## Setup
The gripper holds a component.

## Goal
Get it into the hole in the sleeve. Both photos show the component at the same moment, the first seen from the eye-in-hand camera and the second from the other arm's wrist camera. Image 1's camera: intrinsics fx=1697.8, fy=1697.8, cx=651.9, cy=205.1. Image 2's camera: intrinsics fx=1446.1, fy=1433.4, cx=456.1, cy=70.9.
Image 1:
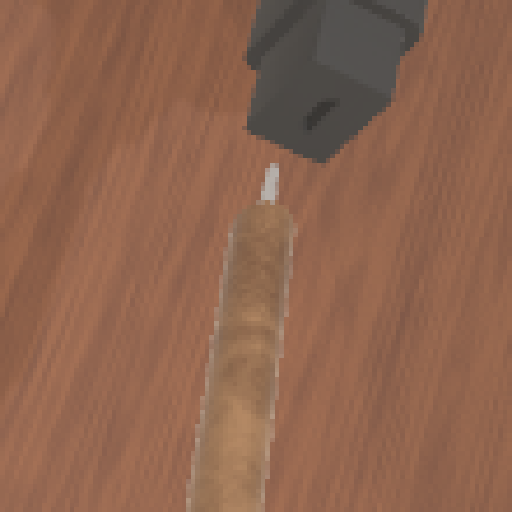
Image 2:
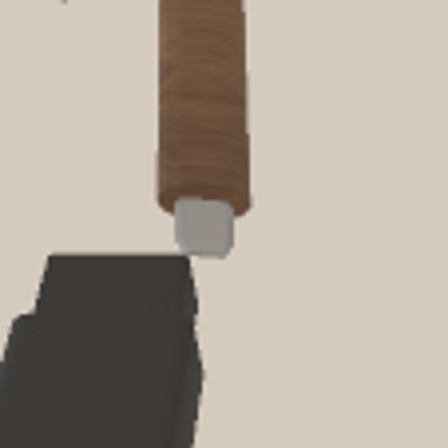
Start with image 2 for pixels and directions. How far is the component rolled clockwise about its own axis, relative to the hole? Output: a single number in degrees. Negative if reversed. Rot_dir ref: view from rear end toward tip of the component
-17.4
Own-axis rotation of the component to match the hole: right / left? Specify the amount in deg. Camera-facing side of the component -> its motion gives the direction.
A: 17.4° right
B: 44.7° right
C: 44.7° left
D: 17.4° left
D
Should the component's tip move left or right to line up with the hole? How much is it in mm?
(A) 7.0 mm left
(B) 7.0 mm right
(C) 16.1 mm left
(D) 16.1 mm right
A
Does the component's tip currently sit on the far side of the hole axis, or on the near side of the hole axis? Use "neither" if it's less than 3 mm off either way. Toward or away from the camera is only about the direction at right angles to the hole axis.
neither
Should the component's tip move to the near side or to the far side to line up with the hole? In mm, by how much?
2.2 mm to the far side
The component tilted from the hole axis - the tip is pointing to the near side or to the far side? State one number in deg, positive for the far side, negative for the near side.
-3.2
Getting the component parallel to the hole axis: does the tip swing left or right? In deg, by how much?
7.2° left
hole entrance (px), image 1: (317, 114)
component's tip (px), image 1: (269, 175)
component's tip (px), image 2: (204, 254)
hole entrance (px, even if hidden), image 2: (124, 281)
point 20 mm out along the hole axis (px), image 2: (156, 131)
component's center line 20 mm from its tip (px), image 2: (203, 113)
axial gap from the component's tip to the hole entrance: 3.0 mm
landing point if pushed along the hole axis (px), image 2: (200, 279)
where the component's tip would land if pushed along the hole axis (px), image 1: (275, 149)
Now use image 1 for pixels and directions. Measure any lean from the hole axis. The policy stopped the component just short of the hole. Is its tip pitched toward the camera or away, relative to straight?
Its tip is pitched away from the camera.
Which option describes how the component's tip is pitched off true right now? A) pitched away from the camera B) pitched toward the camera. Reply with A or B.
A
